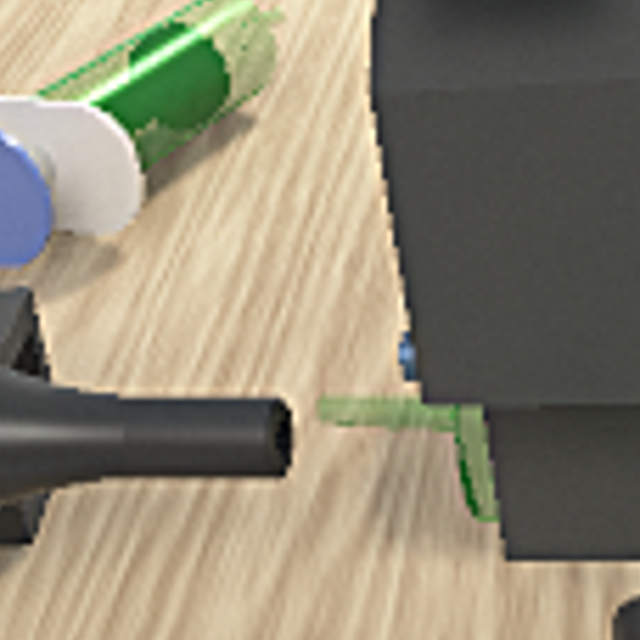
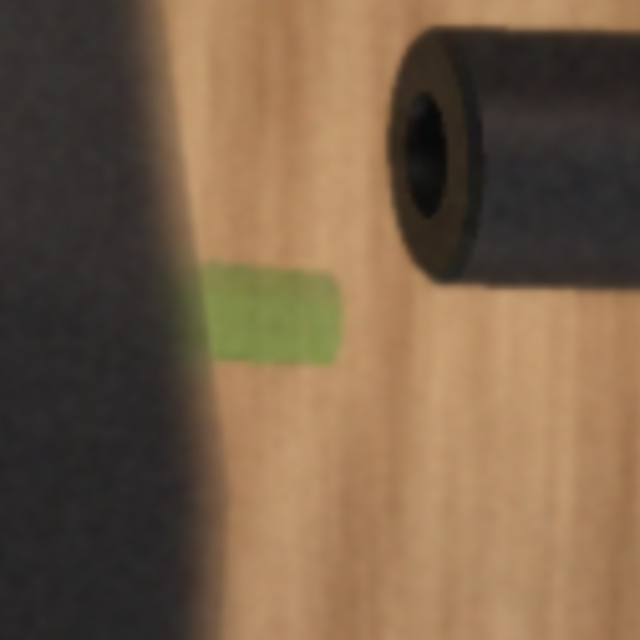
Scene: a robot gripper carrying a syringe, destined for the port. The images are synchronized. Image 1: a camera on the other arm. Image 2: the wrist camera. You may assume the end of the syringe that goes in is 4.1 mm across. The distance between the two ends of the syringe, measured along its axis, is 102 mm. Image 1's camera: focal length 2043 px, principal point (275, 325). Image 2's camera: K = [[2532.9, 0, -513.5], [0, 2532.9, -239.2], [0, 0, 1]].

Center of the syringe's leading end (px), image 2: (329, 318)
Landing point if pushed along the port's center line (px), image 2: (404, 320)
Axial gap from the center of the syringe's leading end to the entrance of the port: 2.7 mm
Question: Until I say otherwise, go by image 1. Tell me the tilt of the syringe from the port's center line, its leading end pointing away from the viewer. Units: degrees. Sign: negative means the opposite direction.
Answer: 2
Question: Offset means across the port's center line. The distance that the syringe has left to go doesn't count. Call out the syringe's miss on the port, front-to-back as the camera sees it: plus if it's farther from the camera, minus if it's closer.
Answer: +5.7 mm
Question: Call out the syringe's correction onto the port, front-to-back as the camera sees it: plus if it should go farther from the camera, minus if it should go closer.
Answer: -5.7 mm
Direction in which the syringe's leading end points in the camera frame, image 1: [-0.94, -0.01, 0.35]
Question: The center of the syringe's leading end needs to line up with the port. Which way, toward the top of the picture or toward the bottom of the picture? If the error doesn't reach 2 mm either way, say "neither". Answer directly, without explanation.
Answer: Down
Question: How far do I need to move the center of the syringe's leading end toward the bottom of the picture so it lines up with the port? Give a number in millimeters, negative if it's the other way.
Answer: 3.3
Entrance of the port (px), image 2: (425, 154)
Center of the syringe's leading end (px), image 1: (321, 409)
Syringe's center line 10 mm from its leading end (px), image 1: (407, 411)
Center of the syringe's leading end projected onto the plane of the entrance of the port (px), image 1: (298, 409)
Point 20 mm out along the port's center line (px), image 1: (460, 440)
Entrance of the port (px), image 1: (282, 438)
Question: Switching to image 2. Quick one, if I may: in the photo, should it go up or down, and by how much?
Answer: Up, 5.9 mm
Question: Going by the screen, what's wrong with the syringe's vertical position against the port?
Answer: It's low
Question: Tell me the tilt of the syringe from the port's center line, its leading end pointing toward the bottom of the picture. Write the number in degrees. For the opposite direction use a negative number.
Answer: 2
